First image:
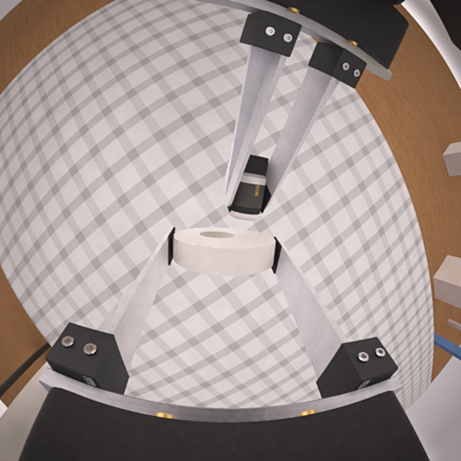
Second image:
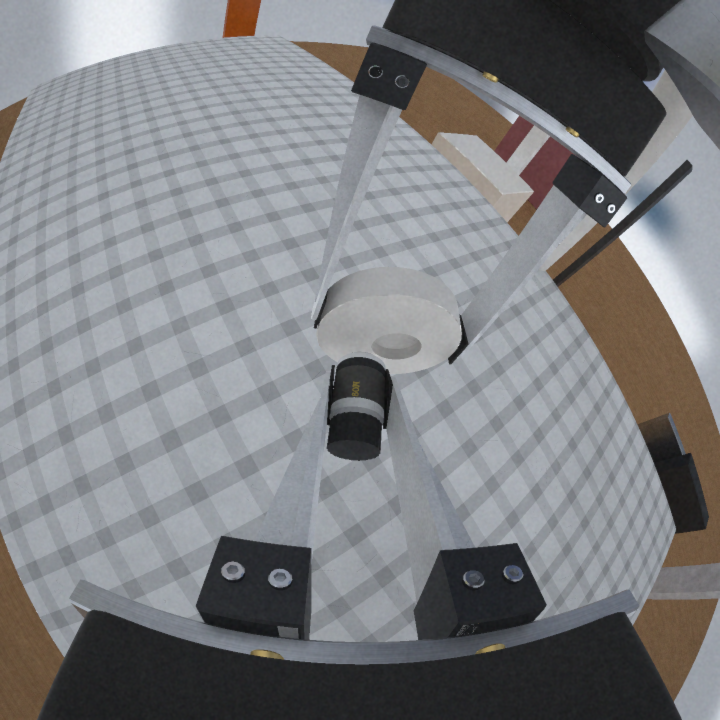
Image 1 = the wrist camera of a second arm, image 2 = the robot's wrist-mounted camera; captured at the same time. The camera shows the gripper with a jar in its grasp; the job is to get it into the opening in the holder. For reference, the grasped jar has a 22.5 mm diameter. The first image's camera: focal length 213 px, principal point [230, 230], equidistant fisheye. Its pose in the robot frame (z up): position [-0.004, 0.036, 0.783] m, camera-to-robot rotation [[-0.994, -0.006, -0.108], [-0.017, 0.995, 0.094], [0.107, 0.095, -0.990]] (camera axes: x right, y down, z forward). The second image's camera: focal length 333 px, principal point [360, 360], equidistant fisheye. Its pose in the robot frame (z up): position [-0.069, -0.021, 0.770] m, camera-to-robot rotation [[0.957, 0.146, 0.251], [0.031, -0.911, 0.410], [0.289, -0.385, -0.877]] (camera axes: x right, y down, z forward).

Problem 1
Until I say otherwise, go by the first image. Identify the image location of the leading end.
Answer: [243, 216]

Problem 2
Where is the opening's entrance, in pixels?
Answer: [216, 234]

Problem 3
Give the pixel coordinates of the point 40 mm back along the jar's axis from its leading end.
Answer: [252, 160]

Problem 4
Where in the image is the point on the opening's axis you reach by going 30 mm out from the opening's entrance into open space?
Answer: [219, 191]

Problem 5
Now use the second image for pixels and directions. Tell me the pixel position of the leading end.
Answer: [361, 364]

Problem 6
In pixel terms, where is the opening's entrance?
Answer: [396, 347]

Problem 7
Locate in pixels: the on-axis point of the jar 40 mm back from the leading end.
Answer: [354, 444]

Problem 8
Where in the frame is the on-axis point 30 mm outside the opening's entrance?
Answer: [397, 403]

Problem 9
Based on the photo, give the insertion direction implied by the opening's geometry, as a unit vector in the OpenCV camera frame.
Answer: [0.04, -0.87, 0.48]

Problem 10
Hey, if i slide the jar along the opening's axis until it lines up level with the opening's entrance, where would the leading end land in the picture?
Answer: [362, 339]

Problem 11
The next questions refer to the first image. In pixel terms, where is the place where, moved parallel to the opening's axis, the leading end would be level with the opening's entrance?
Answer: [241, 235]

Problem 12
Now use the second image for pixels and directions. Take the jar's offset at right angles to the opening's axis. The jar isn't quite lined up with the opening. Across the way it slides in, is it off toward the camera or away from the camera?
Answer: toward

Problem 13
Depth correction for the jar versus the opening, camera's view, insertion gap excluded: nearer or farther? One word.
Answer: farther

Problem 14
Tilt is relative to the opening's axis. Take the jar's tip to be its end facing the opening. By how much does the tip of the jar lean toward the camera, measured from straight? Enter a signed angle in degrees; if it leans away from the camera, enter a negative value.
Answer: -9°

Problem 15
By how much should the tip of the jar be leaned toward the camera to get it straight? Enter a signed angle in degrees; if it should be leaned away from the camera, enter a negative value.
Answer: 9°

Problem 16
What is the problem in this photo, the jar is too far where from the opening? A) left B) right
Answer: A

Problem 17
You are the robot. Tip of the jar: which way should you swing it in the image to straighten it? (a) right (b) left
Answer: b

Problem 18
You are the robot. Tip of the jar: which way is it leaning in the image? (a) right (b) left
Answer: a

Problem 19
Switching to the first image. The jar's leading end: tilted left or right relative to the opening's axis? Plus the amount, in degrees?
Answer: Left, 5°

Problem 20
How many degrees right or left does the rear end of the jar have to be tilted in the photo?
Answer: 5° left.

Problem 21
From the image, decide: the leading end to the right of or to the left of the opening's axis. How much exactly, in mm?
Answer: Right, 18 mm
